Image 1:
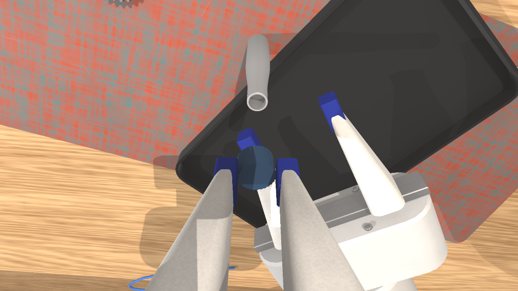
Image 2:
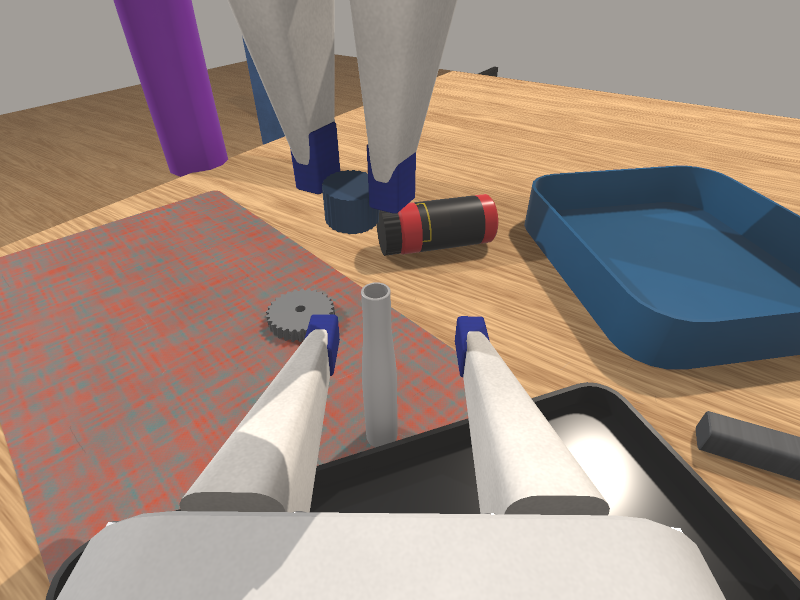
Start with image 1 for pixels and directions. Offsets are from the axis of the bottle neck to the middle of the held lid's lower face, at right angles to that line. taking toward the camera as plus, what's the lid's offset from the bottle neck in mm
-10.8 mm

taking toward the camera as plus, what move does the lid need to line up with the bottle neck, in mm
+10.8 mm

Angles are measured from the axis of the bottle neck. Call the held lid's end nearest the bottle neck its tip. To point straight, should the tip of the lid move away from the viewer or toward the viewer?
away

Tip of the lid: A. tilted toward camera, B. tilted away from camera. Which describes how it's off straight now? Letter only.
A

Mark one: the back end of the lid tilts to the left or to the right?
right
